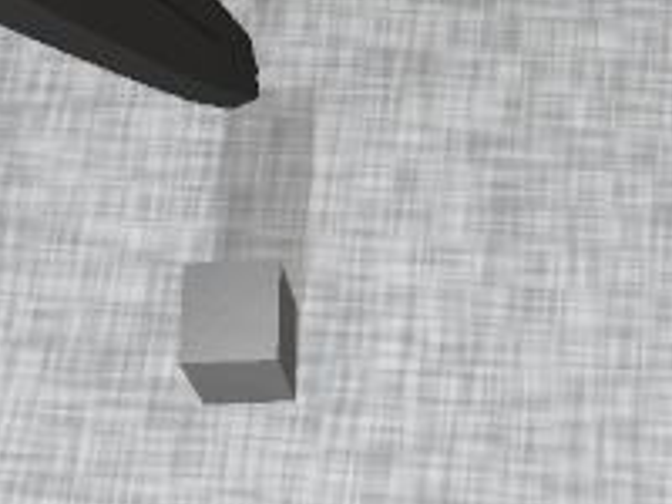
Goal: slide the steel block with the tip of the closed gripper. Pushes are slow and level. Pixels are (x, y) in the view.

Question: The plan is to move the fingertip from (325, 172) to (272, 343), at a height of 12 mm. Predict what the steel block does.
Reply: It slides, and turns clockwise by about 50° (seen from above).
